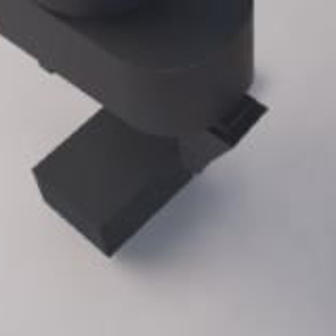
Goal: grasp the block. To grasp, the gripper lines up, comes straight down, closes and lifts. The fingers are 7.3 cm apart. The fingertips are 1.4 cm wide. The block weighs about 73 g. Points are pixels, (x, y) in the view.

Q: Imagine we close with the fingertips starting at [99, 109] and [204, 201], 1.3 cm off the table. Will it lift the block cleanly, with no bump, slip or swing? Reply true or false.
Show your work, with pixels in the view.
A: Way in: clear.
The fingers overlap it by 2.0 cm from their tips.
Width at the pads: 4.4 cm
Once gripped, the pads press on it head-on.
Weight: about 73 g
Center of mass: [115, 173], 1.9 cm horizontally from the middle of where it's gripped
The pads can hold that.
Answer: true
